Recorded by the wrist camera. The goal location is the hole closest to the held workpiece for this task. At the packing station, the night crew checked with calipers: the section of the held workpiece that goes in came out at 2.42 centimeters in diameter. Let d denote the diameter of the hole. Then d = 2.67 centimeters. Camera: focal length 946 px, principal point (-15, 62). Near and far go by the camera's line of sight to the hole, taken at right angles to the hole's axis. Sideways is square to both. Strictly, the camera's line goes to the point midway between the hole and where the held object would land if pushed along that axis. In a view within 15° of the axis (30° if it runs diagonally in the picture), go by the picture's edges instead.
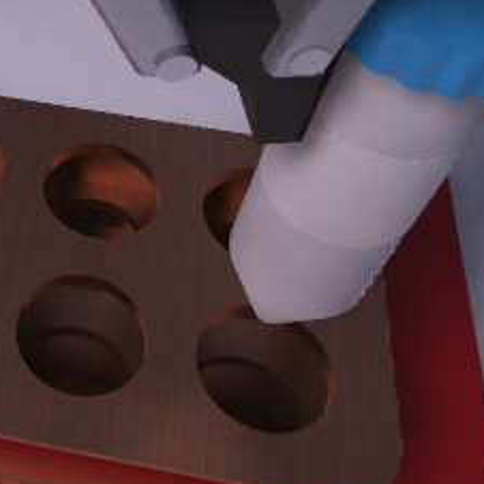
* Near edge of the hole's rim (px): (237, 421)

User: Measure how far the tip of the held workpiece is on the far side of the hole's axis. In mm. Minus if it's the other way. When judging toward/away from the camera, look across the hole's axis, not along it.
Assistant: 5.2

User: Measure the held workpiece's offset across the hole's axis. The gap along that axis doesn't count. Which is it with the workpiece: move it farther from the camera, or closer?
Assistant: Move it closer to the camera, 5.2 mm.
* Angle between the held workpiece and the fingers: 0°
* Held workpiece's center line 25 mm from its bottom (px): (303, 245)

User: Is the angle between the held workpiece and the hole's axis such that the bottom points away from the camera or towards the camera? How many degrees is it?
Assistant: 3° away
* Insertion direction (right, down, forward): [-0.01, 0.69, 0.73]
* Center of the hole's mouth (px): (264, 366)
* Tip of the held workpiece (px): (269, 309)

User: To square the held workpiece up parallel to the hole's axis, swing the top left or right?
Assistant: Left

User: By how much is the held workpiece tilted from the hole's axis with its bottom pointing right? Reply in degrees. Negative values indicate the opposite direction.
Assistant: -2
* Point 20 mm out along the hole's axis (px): (289, 316)
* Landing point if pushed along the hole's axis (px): (256, 336)
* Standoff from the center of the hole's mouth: 11.1 mm

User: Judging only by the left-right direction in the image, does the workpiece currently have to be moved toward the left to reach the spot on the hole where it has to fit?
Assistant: No

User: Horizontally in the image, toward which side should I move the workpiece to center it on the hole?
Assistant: The right.
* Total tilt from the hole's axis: 3°
